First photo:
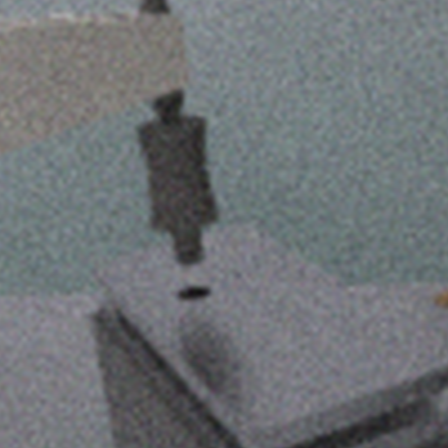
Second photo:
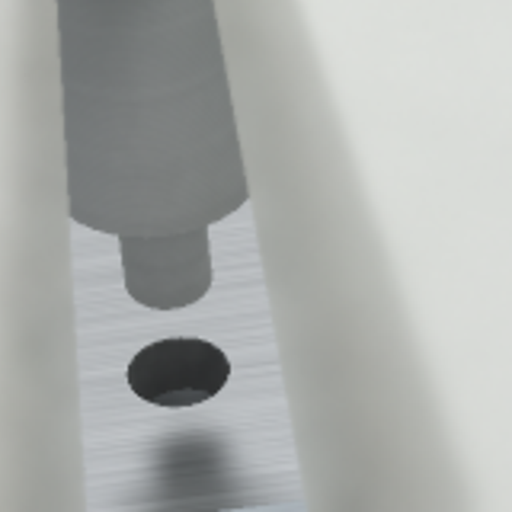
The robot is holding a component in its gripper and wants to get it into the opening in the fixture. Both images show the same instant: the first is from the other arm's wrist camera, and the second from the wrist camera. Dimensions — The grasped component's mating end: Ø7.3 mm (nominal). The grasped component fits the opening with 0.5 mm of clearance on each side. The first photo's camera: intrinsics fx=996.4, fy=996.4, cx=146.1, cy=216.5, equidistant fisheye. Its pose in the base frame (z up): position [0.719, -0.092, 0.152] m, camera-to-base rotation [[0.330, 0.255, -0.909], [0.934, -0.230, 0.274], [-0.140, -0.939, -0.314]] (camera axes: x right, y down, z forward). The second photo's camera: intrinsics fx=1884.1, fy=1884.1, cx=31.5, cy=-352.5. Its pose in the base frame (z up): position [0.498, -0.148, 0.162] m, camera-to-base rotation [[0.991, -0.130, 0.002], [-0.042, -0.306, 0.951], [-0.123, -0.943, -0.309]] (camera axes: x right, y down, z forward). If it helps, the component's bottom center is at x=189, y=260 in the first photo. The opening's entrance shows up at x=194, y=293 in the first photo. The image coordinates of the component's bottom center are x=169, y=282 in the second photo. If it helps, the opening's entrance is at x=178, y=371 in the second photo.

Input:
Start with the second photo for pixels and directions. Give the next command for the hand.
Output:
It's lined up and straight, so slide it straight in.

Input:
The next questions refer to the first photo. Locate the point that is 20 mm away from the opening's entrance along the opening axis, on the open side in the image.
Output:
x=183, y=218

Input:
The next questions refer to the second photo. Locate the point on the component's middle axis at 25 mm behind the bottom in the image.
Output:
x=136, y=14

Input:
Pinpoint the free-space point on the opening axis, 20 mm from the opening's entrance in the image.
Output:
x=153, y=166

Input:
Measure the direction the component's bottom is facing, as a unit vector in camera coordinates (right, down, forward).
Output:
[0.12, 0.94, 0.31]

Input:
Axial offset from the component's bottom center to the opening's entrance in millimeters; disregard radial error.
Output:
9 mm

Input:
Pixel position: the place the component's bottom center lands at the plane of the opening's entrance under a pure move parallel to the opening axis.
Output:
x=179, y=371

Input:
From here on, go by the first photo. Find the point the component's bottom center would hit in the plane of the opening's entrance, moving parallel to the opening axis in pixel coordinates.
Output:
x=194, y=293
